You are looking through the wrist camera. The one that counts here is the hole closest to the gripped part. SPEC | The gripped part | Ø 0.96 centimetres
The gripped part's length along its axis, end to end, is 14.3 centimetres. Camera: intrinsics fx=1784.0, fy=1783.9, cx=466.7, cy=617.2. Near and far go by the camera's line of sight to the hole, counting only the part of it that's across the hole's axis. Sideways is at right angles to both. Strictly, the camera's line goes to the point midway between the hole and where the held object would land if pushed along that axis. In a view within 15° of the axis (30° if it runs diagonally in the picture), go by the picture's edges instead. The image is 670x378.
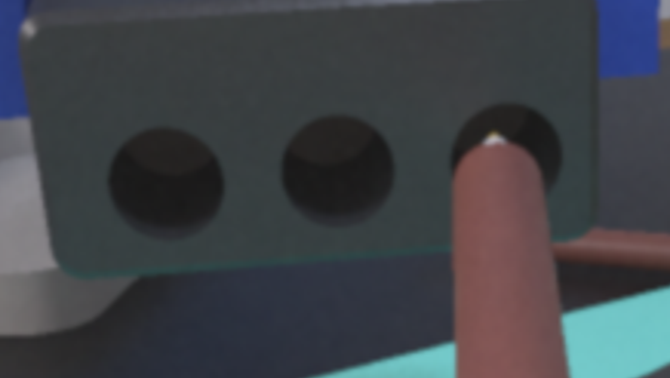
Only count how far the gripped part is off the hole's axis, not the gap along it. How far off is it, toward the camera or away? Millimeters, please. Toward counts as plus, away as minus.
+3 mm
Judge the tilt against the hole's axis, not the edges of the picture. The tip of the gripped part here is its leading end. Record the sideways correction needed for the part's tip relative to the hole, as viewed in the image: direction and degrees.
Left, 6°
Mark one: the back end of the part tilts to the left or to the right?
left
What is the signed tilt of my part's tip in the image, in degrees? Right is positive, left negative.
6°
